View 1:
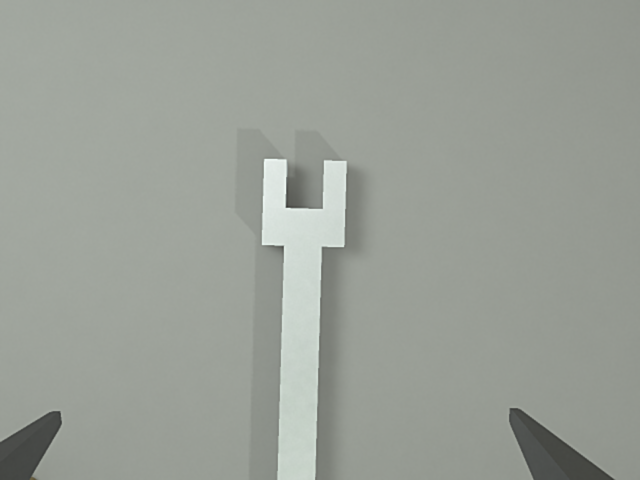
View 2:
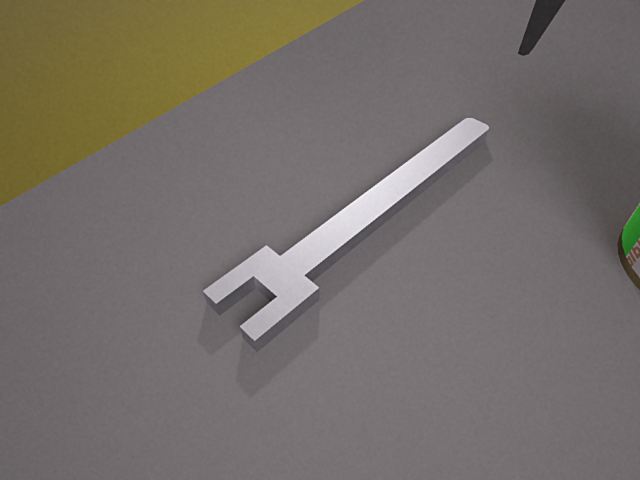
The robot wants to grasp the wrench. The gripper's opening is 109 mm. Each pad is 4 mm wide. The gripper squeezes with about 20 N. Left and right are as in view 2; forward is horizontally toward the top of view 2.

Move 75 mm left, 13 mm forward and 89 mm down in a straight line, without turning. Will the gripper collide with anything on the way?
No.
